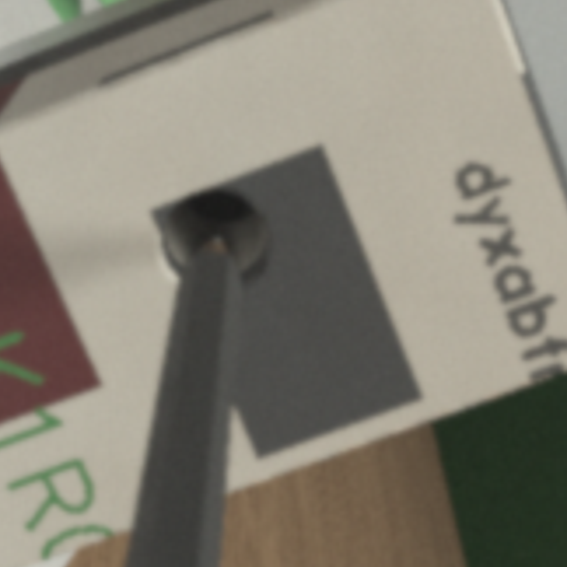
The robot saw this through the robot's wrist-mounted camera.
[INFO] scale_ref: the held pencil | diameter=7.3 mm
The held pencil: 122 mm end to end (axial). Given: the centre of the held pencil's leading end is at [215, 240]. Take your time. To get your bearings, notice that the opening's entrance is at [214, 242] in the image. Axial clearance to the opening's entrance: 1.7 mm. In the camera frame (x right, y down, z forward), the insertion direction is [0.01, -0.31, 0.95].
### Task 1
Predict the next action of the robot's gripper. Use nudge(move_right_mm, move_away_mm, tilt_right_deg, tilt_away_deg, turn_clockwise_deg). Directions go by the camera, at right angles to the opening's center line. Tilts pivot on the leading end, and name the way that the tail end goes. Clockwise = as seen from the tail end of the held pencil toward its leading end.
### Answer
nudge(-0.2, 0.8, 0, 0, 0)
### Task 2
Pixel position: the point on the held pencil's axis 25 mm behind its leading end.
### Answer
[207, 303]
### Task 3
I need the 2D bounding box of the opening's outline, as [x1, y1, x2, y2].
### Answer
[160, 190, 267, 293]
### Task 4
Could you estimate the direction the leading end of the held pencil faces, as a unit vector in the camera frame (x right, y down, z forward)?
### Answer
[0.01, -0.31, 0.95]
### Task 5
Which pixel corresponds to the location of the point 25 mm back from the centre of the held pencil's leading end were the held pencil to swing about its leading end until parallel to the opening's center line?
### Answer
[207, 303]
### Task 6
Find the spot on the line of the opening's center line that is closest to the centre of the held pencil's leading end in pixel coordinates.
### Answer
[213, 246]
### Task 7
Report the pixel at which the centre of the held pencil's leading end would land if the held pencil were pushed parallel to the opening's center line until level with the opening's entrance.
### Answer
[216, 236]
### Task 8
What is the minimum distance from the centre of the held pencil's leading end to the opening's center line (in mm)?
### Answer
1
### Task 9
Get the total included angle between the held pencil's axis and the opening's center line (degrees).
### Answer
0
